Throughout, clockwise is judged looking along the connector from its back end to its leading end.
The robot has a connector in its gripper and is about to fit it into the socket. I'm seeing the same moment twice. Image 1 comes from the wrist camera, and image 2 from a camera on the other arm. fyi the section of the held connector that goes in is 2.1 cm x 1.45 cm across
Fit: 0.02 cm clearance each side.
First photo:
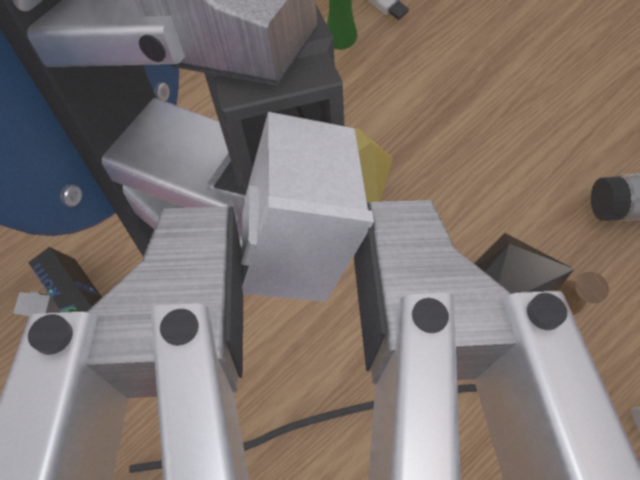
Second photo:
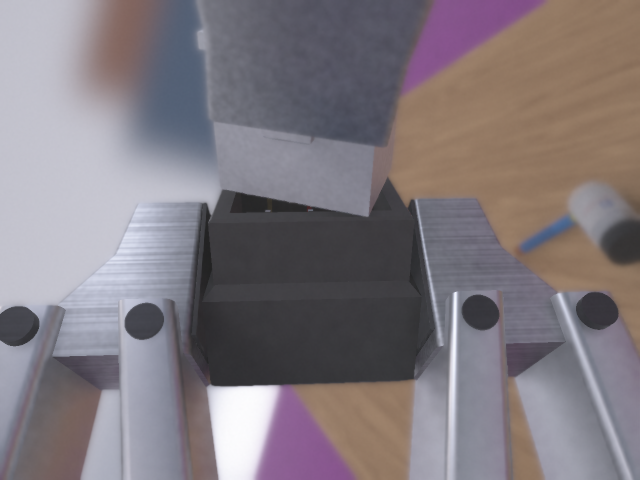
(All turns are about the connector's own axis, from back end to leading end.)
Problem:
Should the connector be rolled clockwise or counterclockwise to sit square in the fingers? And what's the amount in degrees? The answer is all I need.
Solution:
Counterclockwise, 14.9°
